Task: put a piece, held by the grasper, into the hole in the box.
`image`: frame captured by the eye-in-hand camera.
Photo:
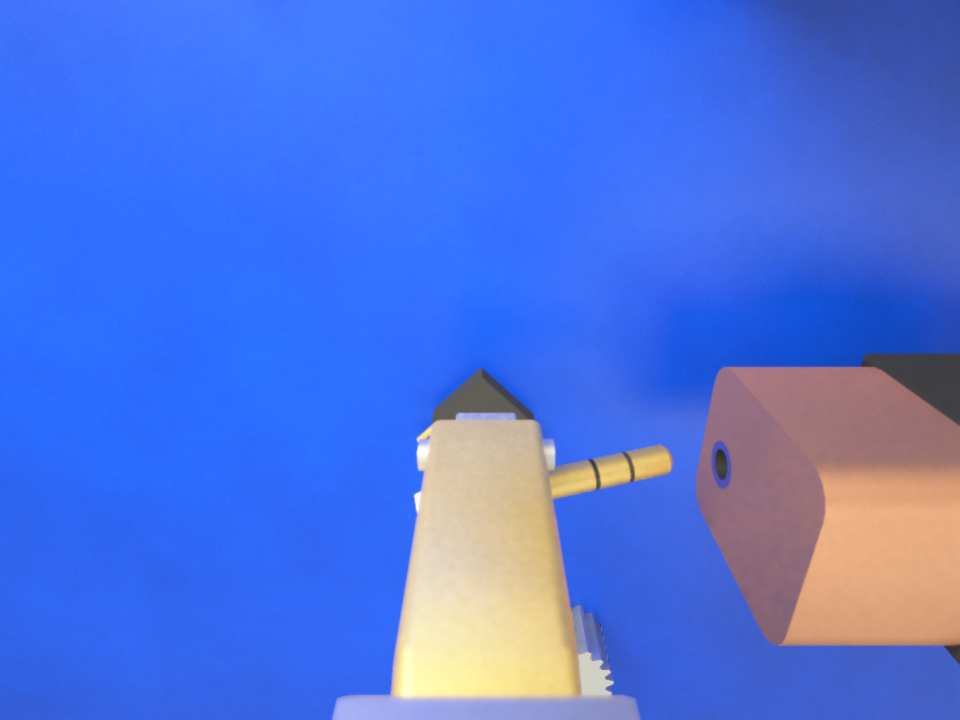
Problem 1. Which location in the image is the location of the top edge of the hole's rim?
(719, 448)
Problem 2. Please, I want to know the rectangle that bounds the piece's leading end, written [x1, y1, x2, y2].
[662, 448, 672, 468]
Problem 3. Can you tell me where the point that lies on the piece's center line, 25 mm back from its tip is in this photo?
(556, 482)
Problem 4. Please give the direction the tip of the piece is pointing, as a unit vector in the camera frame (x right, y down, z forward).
[0.97, -0.17, 0.15]
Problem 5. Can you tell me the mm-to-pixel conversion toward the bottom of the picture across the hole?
4.5
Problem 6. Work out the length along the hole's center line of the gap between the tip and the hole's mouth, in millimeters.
14.8 mm
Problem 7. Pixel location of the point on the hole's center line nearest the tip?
(656, 464)
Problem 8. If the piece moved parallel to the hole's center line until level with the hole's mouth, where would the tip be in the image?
(736, 458)
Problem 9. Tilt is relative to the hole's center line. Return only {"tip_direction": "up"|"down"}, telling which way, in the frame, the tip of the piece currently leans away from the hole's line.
{"tip_direction": "up"}
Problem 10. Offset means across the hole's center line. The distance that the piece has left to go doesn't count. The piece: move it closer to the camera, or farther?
Farther
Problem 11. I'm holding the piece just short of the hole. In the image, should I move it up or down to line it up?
down
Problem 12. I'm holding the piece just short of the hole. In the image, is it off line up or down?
up
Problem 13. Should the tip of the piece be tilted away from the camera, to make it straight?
No
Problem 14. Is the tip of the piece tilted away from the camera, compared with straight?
Yes
